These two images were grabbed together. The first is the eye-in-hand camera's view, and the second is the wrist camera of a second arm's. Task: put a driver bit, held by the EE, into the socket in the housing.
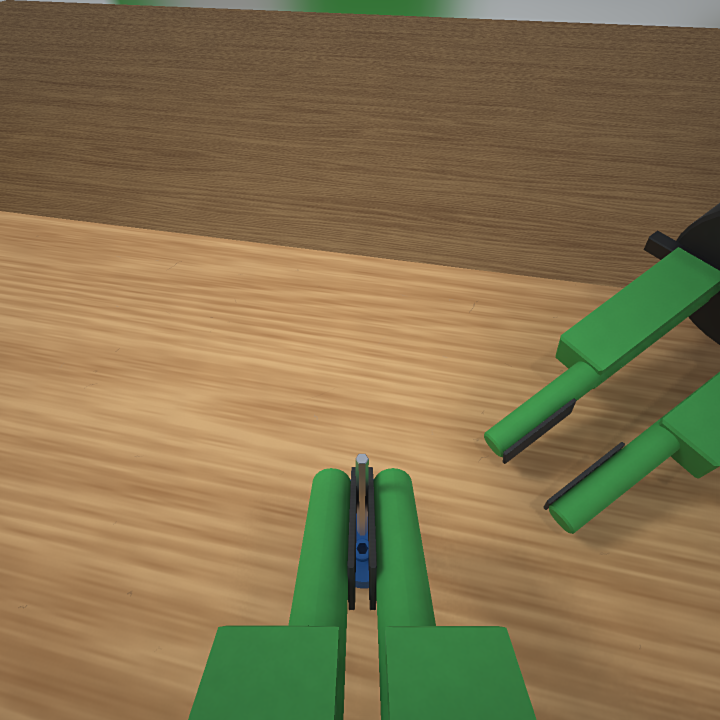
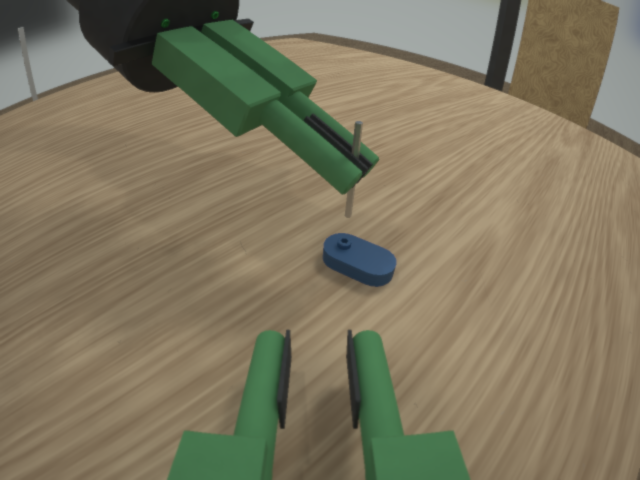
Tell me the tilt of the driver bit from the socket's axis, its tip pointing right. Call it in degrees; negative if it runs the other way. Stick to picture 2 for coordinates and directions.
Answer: 0.0
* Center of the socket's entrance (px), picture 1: [362, 548]
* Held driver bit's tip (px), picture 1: [362, 531]
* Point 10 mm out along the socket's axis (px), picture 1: [362, 538]
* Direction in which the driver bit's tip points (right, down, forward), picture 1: [0.01, 0.67, 0.75]
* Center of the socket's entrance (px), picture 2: [344, 240]
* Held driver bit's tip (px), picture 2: [348, 216]
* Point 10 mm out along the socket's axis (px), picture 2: [346, 225]
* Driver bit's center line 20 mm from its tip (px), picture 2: [352, 180]
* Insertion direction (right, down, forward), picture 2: [-0.05, 0.76, 0.65]
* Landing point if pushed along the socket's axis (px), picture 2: [344, 241]
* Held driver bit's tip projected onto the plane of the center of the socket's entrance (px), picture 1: [362, 547]
